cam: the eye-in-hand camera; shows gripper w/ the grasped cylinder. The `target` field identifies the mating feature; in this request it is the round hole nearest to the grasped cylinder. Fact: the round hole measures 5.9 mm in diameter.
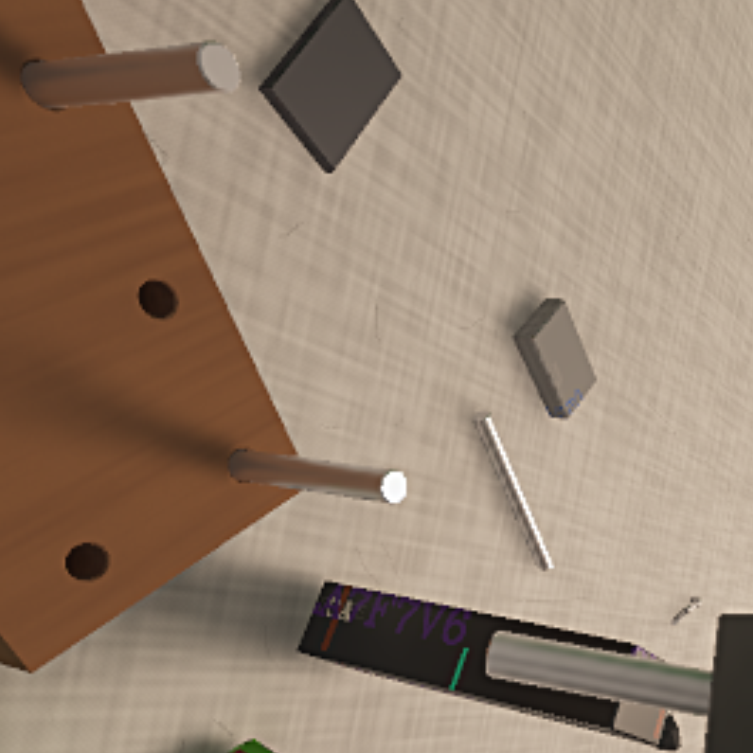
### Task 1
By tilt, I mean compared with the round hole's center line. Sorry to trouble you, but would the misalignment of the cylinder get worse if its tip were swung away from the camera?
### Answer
No
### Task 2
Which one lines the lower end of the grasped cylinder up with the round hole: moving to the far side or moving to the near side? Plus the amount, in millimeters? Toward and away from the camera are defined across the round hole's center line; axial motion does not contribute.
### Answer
Far side, 0.1 mm
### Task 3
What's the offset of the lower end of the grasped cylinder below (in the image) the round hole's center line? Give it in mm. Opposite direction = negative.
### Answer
0.0
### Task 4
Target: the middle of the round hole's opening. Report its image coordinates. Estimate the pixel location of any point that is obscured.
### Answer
(87, 561)
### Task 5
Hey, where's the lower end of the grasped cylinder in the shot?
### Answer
(492, 653)
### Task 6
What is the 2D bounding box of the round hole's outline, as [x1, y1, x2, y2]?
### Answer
[66, 543, 107, 580]
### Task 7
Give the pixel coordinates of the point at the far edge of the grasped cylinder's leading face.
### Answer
(498, 654)
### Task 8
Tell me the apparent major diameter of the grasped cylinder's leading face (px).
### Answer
47 px
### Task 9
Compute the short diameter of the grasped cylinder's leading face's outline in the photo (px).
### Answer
13 px
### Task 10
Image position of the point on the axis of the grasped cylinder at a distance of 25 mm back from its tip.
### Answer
(693, 691)
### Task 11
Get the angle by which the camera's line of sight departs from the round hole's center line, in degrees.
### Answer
31.1°
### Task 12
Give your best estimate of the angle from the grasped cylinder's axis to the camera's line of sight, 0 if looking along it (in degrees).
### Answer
74.5°
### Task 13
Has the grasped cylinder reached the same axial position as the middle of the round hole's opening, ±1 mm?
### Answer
No
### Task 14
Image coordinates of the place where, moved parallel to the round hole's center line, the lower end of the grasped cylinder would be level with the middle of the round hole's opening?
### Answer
(86, 561)
